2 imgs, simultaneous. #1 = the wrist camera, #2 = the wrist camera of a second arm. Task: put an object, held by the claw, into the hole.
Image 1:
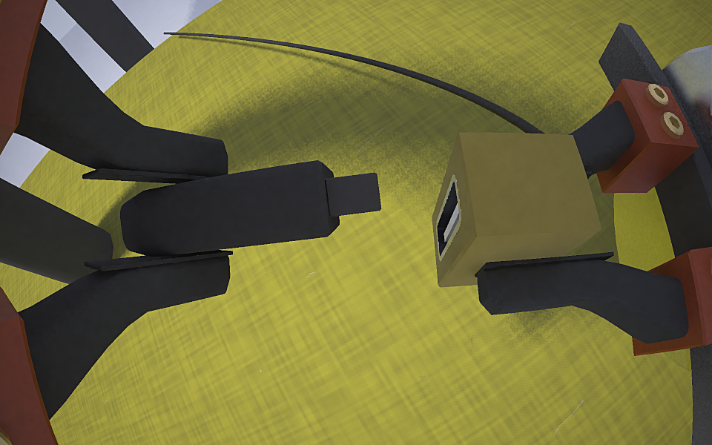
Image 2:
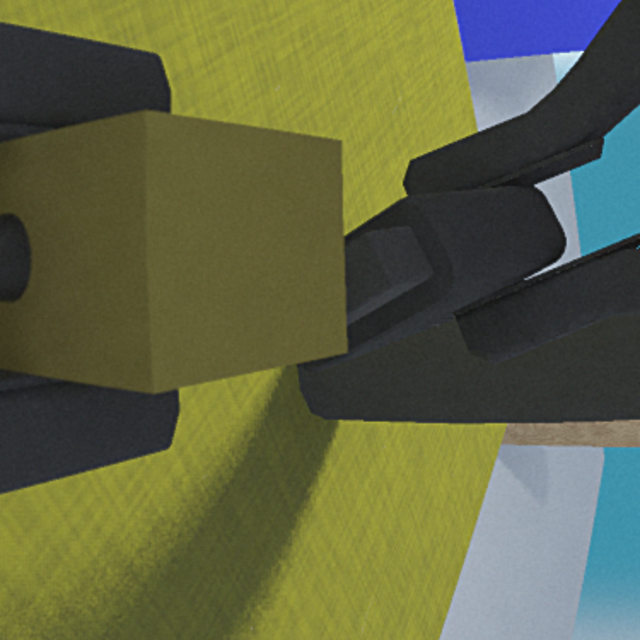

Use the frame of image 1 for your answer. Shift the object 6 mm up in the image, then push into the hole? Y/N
No. That move goes the wrong way. Swing the object's tail end 4.7° up in the image and 2.1° farther from the camera, pivoting on its tip. Twist it 26.1° counterclockwise, as seen from its tail end. Move the object 6 mm down in the image. Then guide it straight in.
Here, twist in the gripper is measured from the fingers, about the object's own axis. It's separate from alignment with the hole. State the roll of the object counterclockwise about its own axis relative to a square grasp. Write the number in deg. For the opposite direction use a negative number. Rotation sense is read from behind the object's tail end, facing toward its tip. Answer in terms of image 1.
-2.3
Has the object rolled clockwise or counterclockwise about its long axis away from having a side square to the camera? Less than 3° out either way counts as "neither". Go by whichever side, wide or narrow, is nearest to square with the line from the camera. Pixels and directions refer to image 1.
neither
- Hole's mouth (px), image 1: x=446, y=223
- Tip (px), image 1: x=376, y=192
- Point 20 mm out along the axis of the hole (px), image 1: x=328, y=228
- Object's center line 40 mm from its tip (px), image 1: x=163, y=222
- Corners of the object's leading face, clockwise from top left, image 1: x=376, y=171, x=381, y=210, x=376, y=207, x=373, y=179
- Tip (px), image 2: x=310, y=301
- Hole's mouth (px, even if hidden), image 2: x=203, y=251
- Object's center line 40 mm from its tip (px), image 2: x=490, y=253
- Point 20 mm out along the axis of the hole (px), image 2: x=341, y=247
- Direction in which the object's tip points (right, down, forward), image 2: [-0.45, 0.12, -0.89]
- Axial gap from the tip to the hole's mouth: 12 mm
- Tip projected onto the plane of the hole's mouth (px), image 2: x=225, y=311
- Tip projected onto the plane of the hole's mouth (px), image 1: x=445, y=190
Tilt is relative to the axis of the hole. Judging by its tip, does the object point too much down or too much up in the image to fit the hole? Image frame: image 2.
down
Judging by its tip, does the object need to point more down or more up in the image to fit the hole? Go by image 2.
up
